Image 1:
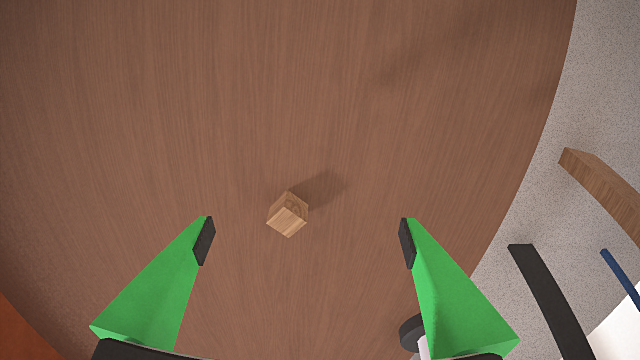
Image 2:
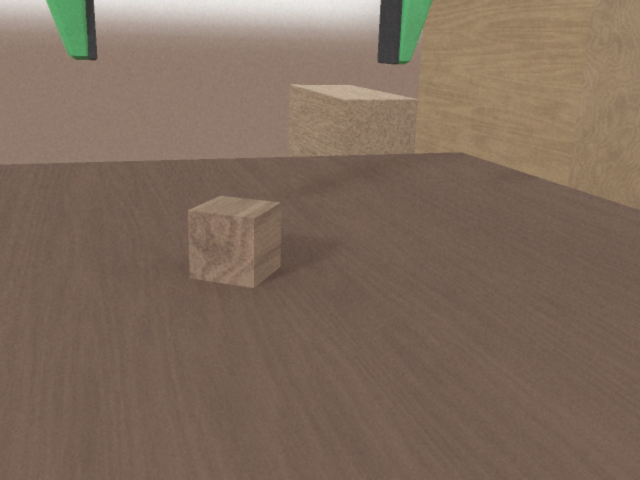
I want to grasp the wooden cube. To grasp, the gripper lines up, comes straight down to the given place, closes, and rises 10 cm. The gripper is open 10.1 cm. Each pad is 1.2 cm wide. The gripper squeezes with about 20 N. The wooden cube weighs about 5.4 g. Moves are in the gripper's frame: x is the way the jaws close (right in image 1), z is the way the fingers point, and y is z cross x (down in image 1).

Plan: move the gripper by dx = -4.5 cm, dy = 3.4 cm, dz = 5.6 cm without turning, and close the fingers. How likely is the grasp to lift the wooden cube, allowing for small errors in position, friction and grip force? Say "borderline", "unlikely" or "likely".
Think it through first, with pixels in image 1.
Open fingertips: [192, 209] and [318, 211]
Their height above the table: 0.6 cm
Way in: clear.
The fingers overlap it by 1.5 cm from their tips.
Width at the pads: 2.8 cm
Once gripped, the pads press on it head-on.
Weight: about 5.4 g
Center of mass: [287, 213], 0.1 cm horizontally from the middle of where it's gripped
The pads can hold that.
Answer: likely

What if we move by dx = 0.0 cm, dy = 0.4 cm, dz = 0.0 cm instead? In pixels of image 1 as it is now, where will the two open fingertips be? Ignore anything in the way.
[215, 229] and [398, 230]

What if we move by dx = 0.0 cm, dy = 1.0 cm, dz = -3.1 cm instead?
[202, 278] and [407, 282]
